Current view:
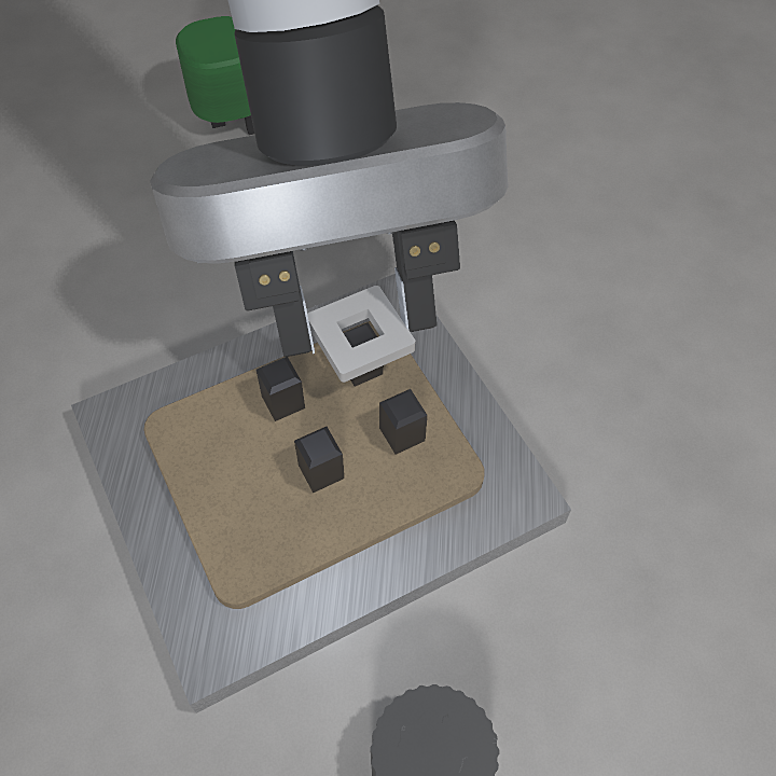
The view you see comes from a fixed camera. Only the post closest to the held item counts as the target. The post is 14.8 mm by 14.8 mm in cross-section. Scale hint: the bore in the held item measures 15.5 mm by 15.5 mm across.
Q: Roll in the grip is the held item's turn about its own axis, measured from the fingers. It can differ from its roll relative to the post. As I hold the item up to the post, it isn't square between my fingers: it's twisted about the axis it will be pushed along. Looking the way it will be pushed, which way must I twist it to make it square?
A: Clockwise
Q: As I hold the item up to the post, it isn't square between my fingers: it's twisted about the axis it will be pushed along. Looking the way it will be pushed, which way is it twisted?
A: Counterclockwise
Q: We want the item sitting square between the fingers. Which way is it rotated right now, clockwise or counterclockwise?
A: Right now it's rotated counterclockwise, by 15°.
